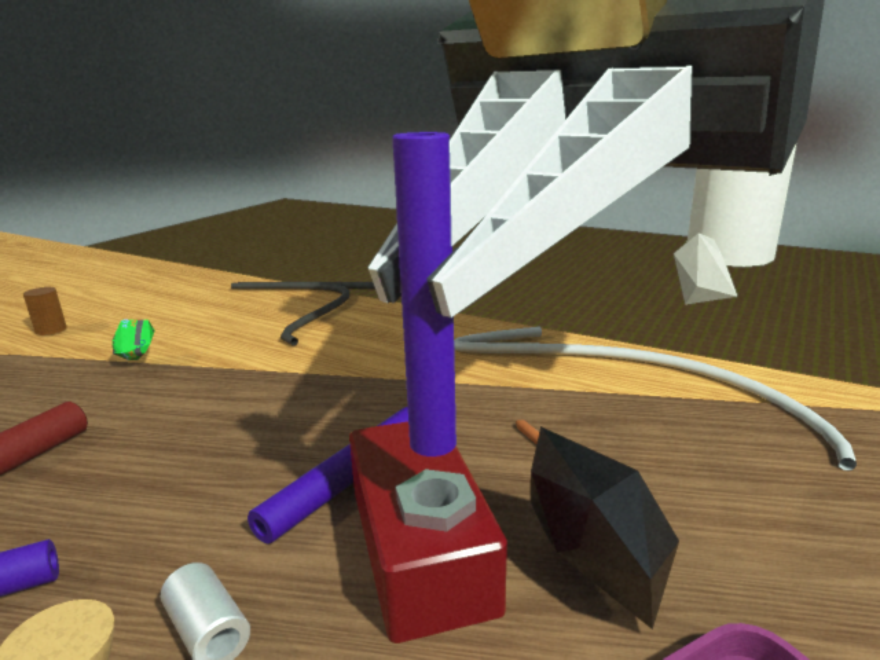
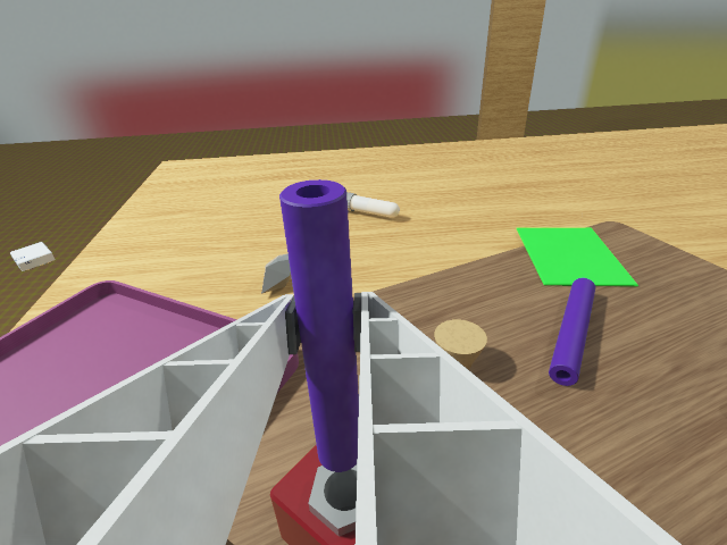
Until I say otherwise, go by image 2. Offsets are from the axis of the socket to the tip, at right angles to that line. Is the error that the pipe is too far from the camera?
Yes
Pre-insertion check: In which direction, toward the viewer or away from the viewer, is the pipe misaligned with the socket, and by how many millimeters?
Away from the viewer, 1.2 mm
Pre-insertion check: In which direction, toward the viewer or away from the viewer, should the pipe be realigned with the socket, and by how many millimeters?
Toward the viewer, 1.2 mm
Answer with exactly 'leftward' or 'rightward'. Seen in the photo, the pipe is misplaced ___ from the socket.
leftward
